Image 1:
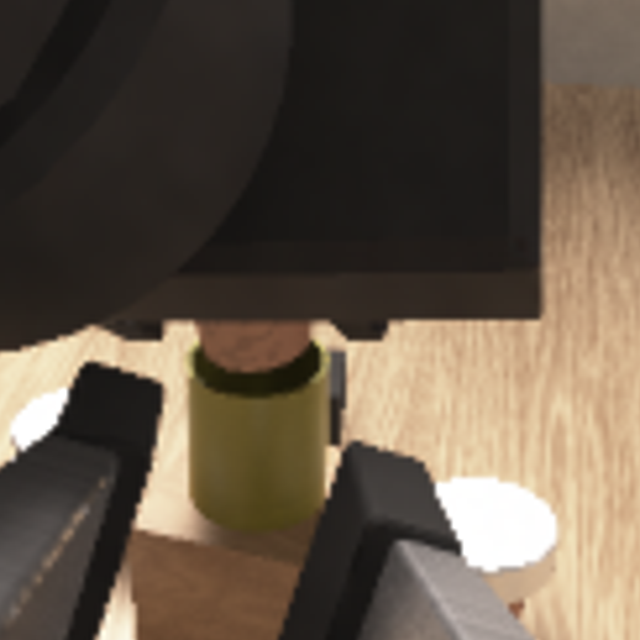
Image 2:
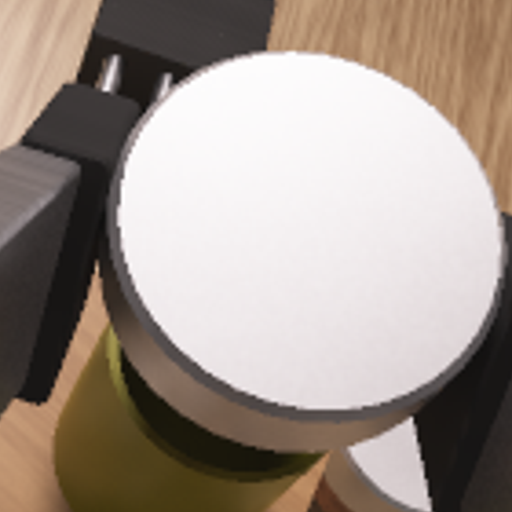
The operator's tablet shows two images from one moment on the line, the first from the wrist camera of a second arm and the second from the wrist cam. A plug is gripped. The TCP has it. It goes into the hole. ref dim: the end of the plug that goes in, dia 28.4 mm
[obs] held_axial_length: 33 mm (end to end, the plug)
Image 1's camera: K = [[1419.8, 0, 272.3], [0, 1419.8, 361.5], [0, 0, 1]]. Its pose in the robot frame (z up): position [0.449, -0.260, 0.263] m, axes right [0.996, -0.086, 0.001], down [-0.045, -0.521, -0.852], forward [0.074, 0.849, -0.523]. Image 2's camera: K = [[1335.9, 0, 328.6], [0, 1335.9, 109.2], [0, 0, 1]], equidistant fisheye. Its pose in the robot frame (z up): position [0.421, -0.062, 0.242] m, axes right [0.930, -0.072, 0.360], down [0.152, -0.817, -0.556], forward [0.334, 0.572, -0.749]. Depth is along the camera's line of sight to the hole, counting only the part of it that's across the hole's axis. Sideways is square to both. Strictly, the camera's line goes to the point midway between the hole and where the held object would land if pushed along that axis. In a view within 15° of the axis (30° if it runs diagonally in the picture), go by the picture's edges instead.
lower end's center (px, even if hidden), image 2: (251, 339)
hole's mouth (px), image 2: (235, 359)
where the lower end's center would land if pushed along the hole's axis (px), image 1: (257, 358)
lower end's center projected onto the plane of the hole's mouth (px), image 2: (236, 358)

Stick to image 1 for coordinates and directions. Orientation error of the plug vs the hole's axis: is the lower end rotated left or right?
right
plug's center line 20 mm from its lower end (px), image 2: (286, 274)
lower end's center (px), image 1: (257, 336)

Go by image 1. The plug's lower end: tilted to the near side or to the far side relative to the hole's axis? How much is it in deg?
6° to the far side

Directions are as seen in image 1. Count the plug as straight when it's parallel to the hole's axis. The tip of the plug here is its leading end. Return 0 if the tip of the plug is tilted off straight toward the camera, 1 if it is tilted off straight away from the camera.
1
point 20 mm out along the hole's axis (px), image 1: (256, 278)
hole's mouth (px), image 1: (256, 359)
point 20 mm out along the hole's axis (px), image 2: (291, 285)
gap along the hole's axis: 6 mm
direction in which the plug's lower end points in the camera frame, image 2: [-0.24, 0.49, 0.84]
